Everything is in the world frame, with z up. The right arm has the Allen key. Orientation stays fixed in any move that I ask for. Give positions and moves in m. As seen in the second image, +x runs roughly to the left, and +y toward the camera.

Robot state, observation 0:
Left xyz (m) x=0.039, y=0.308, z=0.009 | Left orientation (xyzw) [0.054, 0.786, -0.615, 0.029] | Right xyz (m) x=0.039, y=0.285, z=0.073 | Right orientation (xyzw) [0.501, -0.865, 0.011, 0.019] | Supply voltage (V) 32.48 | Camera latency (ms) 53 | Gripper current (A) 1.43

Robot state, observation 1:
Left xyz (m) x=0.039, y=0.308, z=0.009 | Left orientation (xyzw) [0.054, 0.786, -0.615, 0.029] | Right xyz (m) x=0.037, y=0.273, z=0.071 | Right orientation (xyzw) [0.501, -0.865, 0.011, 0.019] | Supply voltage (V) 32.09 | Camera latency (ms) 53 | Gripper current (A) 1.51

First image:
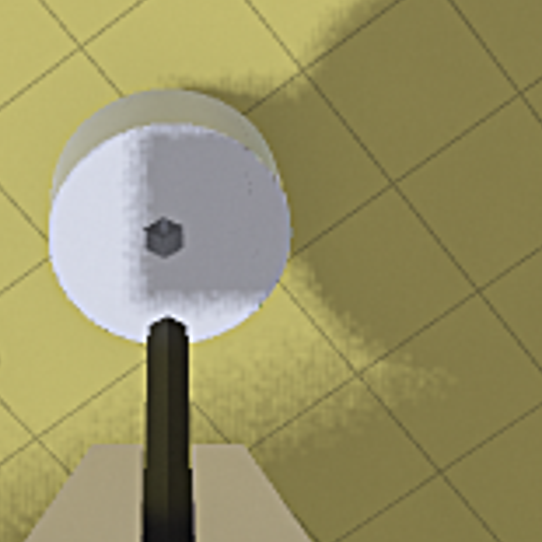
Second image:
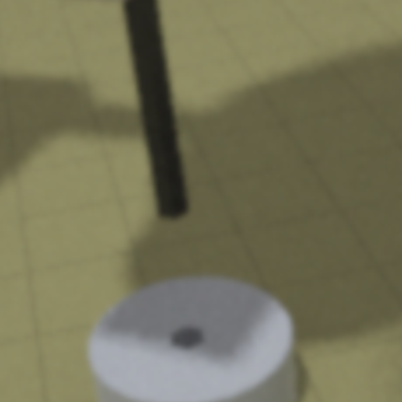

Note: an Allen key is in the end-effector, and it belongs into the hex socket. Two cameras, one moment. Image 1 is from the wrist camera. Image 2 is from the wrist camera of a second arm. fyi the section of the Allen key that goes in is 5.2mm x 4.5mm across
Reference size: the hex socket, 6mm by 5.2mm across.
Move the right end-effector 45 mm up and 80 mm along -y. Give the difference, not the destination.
x=0.000, y=-0.080, z=0.045
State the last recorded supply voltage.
32.09 V
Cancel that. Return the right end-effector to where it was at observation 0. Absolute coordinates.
x=0.039, y=0.285, z=0.073
